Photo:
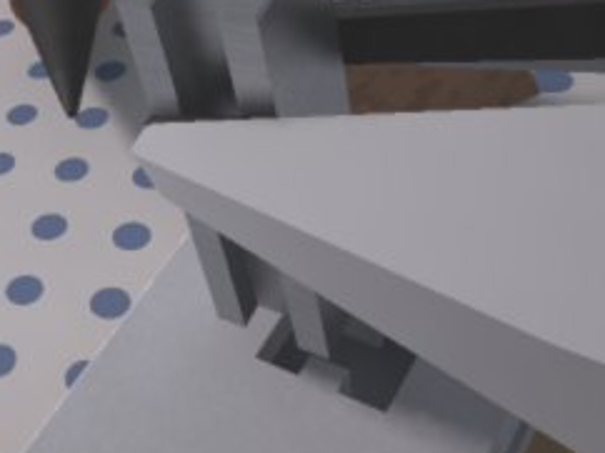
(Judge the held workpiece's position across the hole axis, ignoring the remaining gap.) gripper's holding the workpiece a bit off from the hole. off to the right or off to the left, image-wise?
to the left
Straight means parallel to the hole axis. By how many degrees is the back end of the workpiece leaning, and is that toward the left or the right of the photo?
4°, toward the left.
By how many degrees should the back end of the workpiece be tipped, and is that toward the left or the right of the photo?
4°, toward the right.
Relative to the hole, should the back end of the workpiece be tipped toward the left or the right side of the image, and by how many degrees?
Toward the right side, 4 degrees
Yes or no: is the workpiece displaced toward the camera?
No
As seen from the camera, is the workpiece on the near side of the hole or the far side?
far
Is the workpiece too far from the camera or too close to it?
Too far from the camera, by 2 mm.
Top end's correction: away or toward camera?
away
